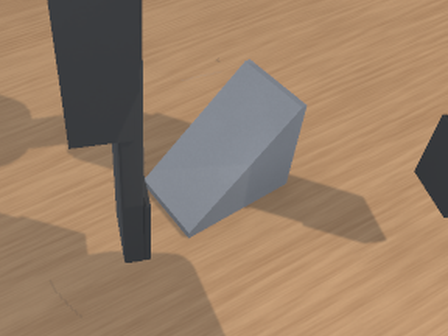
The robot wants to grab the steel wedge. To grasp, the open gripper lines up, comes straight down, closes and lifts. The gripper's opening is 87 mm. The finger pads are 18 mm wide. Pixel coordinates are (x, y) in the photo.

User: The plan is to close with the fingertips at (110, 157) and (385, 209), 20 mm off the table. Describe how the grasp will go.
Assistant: It slips out of the fingers as they lift.
